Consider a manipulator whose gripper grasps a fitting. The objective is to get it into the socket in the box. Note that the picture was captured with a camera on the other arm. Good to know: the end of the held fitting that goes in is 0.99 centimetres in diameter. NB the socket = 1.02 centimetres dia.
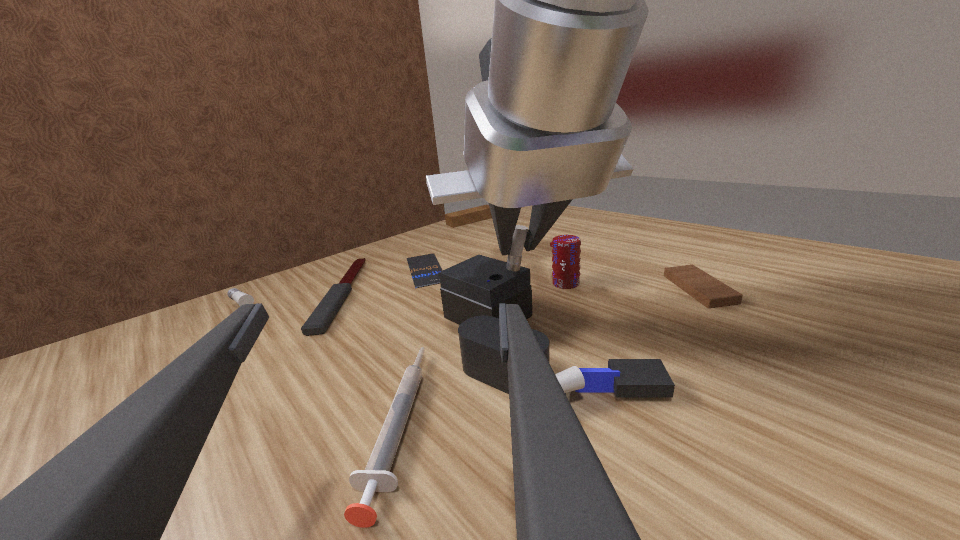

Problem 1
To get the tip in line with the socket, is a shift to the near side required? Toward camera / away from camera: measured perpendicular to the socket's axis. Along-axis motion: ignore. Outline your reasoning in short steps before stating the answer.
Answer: Tip at [512, 269], socket at [496, 277]
Gap along the axis ≈ 3.6 mm
Pushed straight in, it lands at [513, 273]
Its miss has a component of 2.5 px to the far side
Scale that way ≈ 0.58 px/mm
Offset = 2.5 / 0.58 = 4.3 mm
Answer: Yes
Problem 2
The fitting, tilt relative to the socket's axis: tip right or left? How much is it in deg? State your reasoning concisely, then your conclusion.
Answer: Tip at [512, 269]
30 mm back along its center line: [519, 228]
If it were straight, that would be at [510, 228]
The difference has a component of 8.4 px right
At about 1.46 px/mm, that's 8.4 / 1.46 = 5.8 mm
Its top leans asin(5.8 / 30) = 11° that way, so its tip points left
Answer: Left, 11°
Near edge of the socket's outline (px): [496, 280]
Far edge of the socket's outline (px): [496, 274]
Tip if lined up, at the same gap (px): [495, 272]
